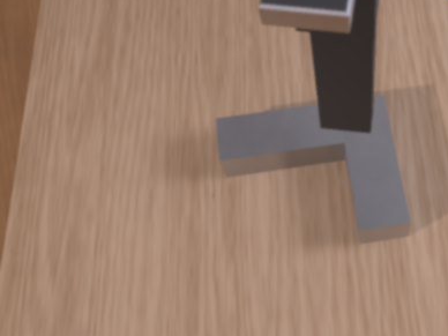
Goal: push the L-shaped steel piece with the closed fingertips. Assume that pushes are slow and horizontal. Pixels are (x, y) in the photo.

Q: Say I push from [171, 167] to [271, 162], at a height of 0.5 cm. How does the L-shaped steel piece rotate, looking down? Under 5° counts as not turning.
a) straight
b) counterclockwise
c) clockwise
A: a

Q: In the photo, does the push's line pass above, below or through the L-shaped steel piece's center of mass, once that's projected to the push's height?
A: Through it

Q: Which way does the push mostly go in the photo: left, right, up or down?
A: right
